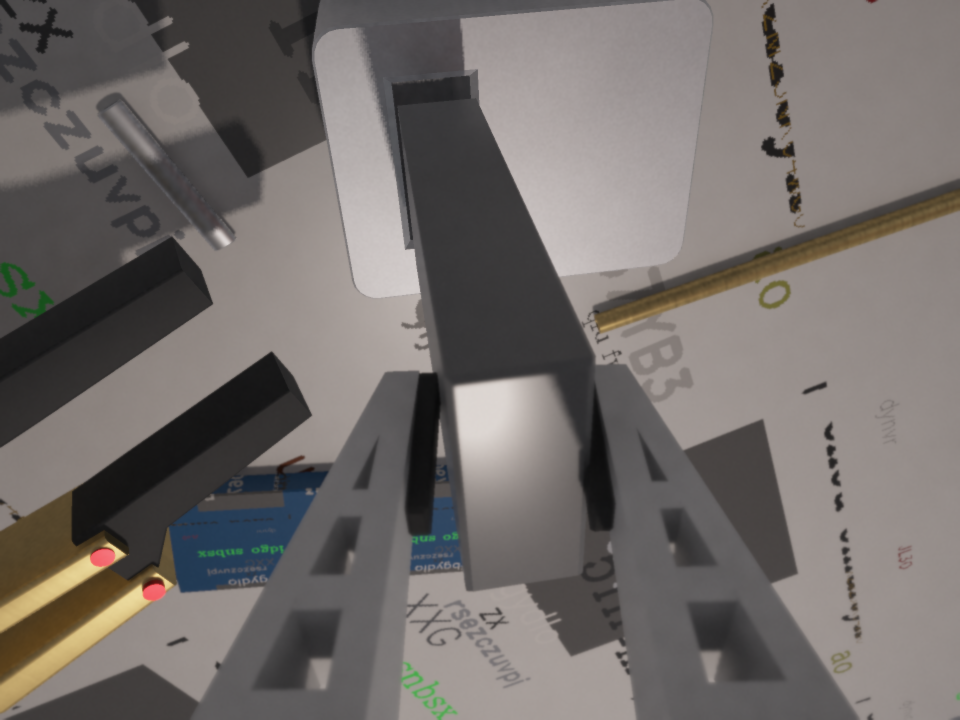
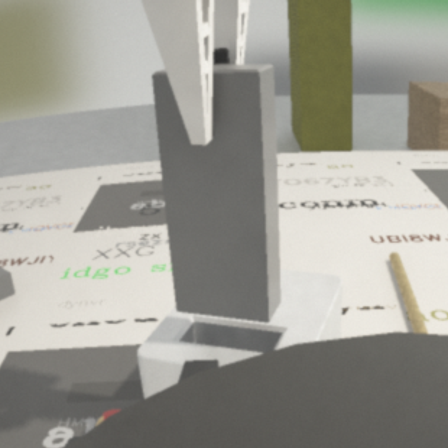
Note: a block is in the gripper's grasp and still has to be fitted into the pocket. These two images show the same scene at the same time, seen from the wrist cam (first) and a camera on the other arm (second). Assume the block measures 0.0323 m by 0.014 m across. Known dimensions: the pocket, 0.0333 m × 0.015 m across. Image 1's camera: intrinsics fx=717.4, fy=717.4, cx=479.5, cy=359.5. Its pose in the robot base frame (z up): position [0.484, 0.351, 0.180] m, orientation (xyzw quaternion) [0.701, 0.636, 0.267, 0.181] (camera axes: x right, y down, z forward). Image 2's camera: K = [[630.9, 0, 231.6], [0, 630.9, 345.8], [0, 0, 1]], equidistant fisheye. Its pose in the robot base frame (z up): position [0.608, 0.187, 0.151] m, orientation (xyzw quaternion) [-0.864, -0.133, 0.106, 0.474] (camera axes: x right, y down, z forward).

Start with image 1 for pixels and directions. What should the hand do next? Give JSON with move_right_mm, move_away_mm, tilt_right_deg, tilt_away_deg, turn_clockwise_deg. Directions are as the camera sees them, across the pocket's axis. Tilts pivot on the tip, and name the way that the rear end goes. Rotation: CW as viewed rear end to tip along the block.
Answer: {"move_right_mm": 0.1, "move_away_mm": -0.1, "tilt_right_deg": 0, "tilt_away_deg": 0, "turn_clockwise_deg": 0}
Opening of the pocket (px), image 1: (438, 165)
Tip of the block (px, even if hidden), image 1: (443, 186)
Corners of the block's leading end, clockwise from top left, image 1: (402, 108), (471, 101), (479, 253), (419, 260)
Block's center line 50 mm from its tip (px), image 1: (482, 332)
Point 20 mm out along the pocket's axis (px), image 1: (449, 207)
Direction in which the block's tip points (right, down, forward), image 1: [-0.15, -0.59, 0.79]
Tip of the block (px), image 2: (228, 308)
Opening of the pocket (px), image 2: (230, 333)
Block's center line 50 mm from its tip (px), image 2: (219, 163)
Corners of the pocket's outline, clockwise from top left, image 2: (193, 317), (282, 329), (270, 351), (177, 338)
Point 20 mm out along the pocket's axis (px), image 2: (226, 281)
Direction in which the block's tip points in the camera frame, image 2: [0.06, 0.85, 0.53]
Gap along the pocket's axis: 9.9 mm
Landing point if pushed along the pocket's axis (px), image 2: (230, 333)
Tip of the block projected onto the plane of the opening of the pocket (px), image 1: (438, 166)
